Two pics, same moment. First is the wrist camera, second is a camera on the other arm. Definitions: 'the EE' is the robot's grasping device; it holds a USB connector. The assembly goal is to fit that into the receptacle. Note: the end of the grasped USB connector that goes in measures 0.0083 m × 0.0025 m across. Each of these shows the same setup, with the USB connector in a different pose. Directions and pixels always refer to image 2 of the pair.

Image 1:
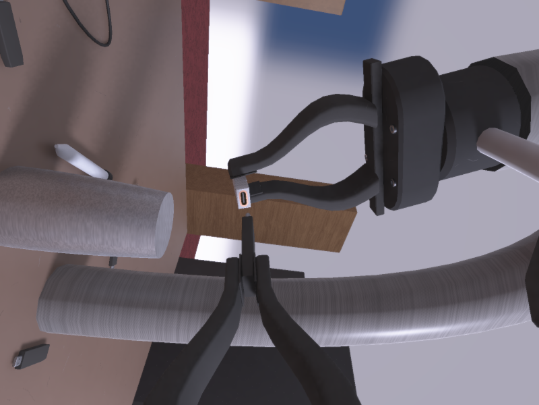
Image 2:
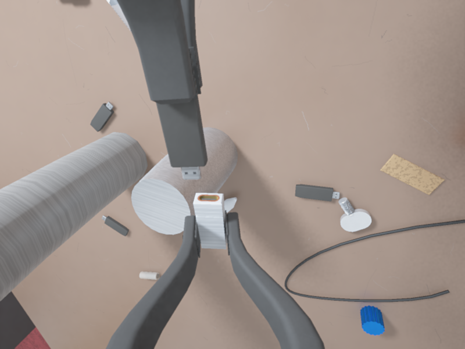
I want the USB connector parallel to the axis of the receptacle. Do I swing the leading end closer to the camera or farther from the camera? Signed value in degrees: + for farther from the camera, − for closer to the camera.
8
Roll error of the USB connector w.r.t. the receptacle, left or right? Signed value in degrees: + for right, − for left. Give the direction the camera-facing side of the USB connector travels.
0
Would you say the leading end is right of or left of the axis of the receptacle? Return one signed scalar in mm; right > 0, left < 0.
-5.7
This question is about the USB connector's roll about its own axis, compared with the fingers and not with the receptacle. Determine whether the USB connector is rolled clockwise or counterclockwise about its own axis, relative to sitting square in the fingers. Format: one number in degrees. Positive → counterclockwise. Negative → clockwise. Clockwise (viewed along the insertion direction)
0
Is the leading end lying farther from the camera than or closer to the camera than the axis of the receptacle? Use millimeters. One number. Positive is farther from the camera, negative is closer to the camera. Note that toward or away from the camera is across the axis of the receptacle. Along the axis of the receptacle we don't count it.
1.2
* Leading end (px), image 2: (192, 178)
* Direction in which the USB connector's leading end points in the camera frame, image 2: [0.09, 0.85, 0.51]

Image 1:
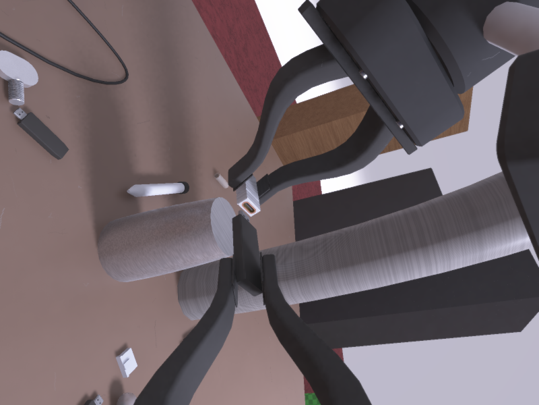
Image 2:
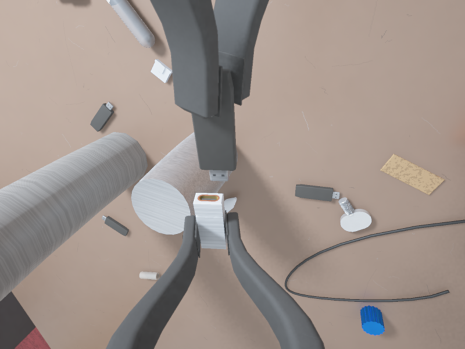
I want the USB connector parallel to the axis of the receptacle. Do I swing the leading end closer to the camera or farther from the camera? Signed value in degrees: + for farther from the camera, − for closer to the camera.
0
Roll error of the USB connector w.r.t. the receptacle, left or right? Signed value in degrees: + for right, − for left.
-1
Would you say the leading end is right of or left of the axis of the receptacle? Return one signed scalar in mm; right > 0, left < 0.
5.9
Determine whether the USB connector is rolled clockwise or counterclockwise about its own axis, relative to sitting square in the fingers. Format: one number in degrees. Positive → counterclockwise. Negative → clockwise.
30
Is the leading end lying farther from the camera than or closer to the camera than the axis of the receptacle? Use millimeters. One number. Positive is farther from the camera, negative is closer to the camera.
-1.3
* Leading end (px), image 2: (219, 179)
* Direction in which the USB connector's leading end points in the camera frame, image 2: [0.05, 0.78, 0.63]
